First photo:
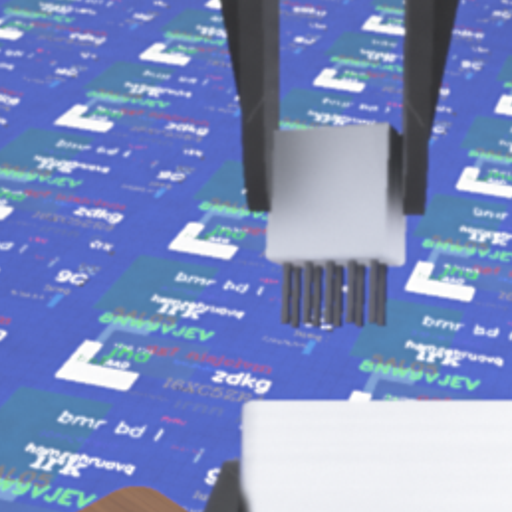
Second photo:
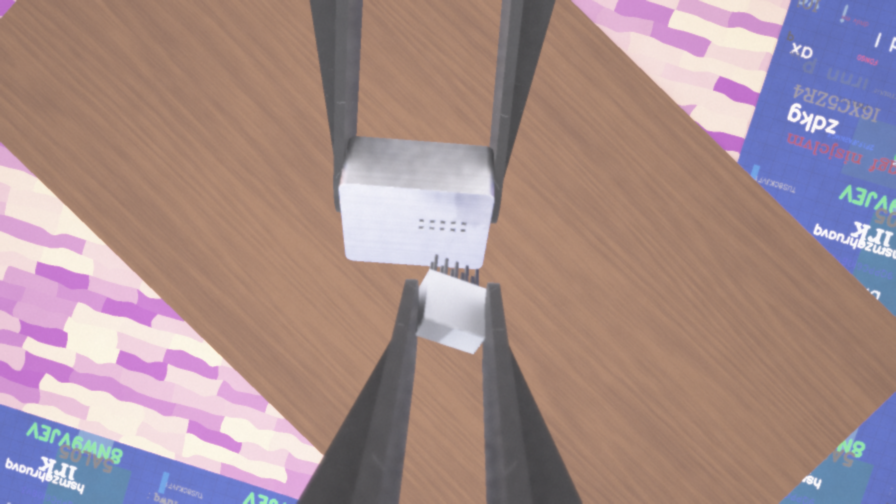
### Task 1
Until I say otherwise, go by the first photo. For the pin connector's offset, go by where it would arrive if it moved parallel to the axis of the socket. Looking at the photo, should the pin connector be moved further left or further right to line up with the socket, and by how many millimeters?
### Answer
Further right, 3 mm

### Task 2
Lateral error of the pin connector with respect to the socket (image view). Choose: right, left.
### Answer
Left

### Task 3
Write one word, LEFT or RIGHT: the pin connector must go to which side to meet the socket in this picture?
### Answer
RIGHT

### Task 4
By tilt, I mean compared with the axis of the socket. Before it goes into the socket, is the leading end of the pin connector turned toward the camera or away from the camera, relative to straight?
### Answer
away

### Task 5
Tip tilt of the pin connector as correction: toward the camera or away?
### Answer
As correction, the tip should be tilted 10° toward the camera.
